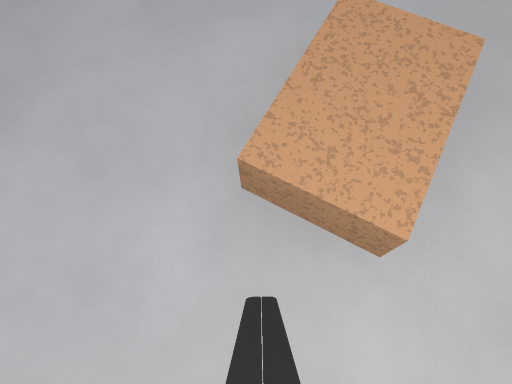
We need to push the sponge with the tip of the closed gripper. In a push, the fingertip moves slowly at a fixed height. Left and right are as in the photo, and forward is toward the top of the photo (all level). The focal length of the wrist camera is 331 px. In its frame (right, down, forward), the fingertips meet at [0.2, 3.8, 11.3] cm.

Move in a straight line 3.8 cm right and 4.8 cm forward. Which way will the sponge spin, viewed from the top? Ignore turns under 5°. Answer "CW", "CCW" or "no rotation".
CCW

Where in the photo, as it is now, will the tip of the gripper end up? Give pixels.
[357, 175]

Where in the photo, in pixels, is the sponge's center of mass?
[360, 114]

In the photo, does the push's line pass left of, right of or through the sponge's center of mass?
Right of it
